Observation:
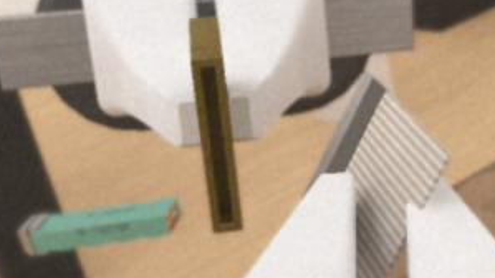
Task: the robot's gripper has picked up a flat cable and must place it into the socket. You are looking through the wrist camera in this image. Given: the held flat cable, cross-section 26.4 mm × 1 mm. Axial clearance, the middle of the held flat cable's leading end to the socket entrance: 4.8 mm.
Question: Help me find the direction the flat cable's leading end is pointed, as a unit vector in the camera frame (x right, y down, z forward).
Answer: [-0.30, -0.41, 0.86]
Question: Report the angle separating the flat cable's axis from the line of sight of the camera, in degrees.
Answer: 26°
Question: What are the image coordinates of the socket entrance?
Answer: [217, 149]
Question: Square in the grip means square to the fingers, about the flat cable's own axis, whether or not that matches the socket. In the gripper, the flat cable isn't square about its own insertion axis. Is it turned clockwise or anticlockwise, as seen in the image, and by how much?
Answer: clockwise, 30°
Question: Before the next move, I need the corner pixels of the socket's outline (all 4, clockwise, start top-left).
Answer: [200, 69], [214, 67], [233, 223], [220, 225]
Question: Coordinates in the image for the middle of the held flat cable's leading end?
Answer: [331, 144]
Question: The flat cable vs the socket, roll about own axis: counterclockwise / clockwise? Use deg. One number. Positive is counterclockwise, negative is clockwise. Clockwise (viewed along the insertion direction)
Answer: -31
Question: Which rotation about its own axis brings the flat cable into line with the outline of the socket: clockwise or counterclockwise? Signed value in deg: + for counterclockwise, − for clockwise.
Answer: 31
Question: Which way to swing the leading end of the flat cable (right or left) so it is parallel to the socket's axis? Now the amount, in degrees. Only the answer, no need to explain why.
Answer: Right, 8°
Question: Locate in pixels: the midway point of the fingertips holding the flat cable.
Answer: [379, 196]
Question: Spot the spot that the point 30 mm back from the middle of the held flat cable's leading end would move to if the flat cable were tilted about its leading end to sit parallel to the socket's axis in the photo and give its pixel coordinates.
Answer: [359, 230]
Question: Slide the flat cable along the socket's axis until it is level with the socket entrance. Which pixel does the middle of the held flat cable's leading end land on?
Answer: [327, 133]
